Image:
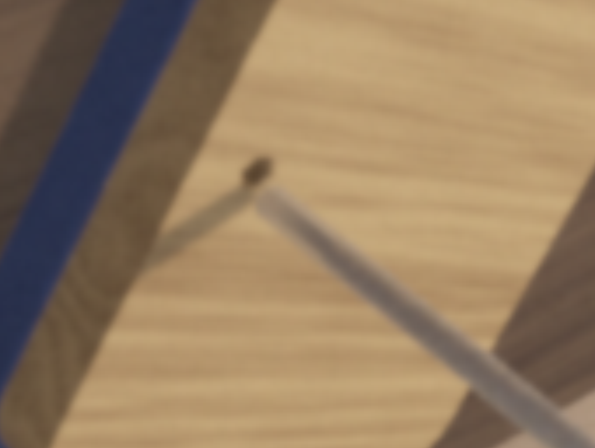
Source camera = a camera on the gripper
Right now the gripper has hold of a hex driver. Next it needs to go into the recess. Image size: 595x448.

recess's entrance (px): (258, 173)
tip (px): (267, 198)
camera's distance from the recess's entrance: 22.1 cm
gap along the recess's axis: 1.8 mm
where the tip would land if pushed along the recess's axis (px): (255, 188)
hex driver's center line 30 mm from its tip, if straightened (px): (479, 370)
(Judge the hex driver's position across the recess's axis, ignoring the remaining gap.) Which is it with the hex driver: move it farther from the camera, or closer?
Move it closer to the camera, 1.2 mm.
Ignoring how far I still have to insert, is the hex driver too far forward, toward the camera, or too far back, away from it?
It's too far back.
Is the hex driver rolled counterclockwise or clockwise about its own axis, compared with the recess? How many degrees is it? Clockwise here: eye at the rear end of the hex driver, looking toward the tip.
Hard to tell from this view: somewhere between 9° clockwise and 27° counterclockwise. A closer look or another angle would help.
